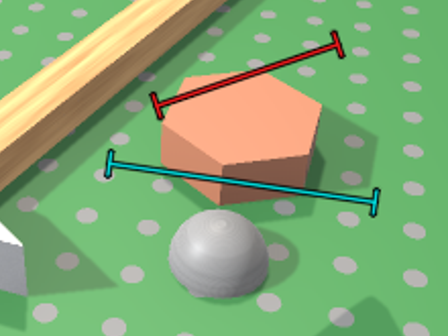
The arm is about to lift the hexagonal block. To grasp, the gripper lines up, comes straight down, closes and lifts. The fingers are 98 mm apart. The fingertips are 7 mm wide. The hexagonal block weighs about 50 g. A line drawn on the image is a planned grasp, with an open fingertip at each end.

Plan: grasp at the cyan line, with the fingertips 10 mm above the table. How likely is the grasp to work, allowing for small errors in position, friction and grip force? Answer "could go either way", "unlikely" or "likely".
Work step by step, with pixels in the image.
Open fingertips: (109, 163) and (374, 202)
Way in: clear.
The fingers overlap it by 10 mm from their tips.
They meet a corner or a slope.
That's too steep for friction to hold.
Answer: unlikely
